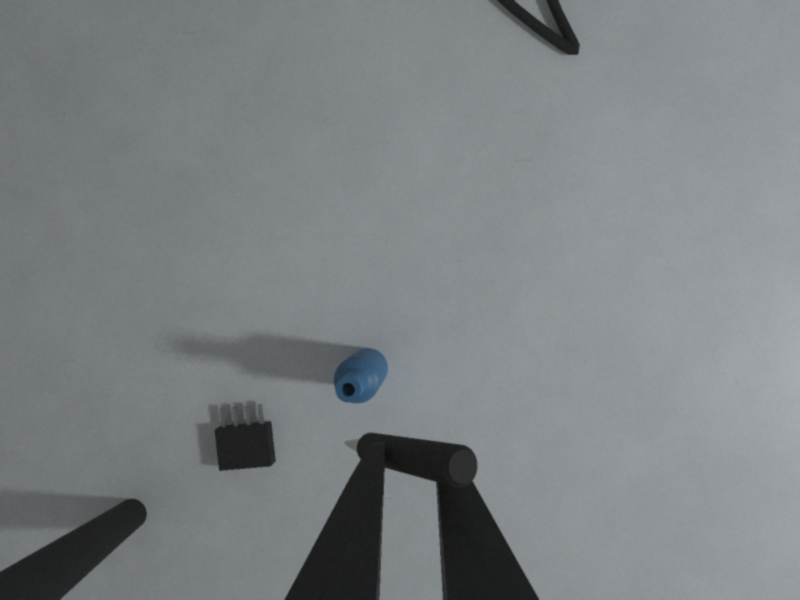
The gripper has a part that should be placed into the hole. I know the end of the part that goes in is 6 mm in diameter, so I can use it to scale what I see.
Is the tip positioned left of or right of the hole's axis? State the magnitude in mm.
15 mm right
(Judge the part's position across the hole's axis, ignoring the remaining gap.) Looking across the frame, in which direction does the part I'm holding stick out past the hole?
To the right.
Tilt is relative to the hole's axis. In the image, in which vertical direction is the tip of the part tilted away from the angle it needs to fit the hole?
Down
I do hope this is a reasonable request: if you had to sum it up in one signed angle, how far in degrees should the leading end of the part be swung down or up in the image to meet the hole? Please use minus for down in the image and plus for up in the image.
+11°
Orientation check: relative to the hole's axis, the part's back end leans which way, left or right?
right
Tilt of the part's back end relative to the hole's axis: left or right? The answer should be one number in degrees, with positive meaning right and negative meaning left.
30
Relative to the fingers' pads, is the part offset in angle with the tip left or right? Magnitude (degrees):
26° left
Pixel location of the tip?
[345, 442]
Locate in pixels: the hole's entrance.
[347, 389]
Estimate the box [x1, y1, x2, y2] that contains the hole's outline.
[341, 382, 354, 396]
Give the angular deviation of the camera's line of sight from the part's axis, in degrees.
20
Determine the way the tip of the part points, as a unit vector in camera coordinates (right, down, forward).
[-0.44, 0.18, 0.88]
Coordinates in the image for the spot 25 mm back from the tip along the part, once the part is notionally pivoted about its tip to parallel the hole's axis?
[329, 469]
